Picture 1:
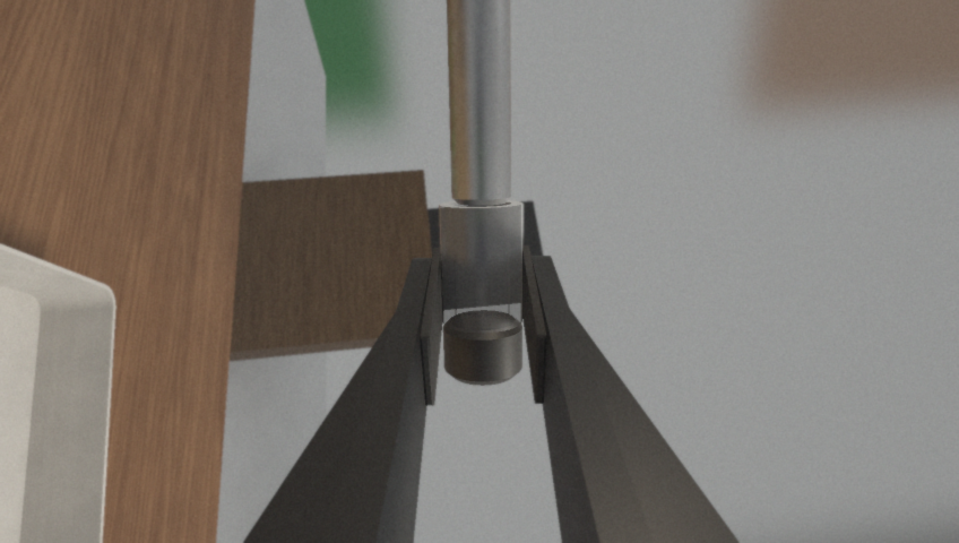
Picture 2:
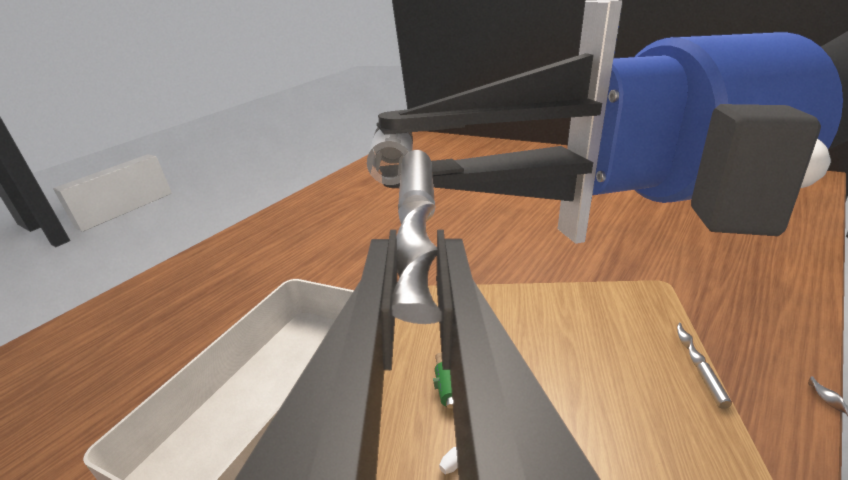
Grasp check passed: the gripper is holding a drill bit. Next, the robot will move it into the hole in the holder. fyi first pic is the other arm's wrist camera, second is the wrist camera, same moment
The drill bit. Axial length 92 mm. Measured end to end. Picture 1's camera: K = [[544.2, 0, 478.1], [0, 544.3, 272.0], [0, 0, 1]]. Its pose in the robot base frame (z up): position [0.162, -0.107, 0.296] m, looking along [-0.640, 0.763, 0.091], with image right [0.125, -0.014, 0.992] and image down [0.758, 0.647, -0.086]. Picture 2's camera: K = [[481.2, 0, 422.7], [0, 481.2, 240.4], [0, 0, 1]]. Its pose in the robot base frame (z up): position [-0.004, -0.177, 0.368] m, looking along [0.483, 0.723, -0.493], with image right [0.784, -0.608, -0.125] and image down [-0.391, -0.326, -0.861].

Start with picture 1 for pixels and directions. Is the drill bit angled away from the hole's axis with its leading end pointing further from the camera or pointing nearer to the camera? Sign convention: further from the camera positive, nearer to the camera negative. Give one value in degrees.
0
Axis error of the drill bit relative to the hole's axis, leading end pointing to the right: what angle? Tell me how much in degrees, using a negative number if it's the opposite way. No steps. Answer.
0
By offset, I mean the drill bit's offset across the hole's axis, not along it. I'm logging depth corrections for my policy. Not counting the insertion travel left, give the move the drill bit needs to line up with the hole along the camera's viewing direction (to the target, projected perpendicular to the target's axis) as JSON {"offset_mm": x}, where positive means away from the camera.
{"offset_mm": 9.8}
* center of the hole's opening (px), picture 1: (480, 203)
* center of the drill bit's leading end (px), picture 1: (481, 203)
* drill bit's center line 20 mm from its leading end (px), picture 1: (479, 86)
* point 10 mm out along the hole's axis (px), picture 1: (480, 151)
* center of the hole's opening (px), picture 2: (389, 163)
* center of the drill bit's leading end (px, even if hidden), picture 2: (416, 163)
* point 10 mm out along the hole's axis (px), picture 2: (388, 172)
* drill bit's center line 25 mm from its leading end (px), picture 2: (416, 188)
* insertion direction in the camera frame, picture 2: [-0.01, -0.45, 0.89]
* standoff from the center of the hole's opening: 1.1 mm
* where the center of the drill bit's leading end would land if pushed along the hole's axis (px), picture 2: (416, 162)
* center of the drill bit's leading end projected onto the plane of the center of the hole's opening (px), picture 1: (481, 209)
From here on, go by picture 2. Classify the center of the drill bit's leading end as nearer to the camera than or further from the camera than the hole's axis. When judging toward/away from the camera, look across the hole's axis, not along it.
nearer
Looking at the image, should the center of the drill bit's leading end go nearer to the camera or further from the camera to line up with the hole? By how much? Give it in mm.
1.2 mm further
